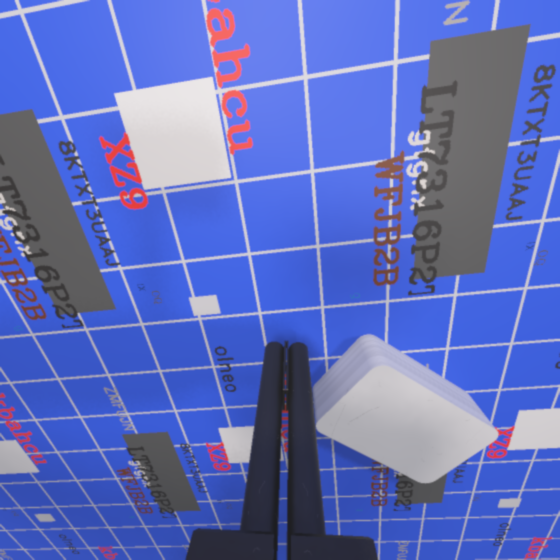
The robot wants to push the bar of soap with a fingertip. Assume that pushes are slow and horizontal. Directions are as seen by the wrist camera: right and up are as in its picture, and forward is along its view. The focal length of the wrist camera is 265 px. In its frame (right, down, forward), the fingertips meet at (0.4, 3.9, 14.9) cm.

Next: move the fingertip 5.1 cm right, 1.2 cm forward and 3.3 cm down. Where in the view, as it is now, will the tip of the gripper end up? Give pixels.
(369, 398)

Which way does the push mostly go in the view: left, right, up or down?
right

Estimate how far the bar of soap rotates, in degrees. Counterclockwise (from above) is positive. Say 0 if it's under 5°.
0

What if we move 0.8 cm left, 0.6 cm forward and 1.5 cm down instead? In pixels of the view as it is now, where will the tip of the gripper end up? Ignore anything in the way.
(273, 372)

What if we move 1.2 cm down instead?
(286, 370)

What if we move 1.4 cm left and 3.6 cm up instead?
(262, 286)
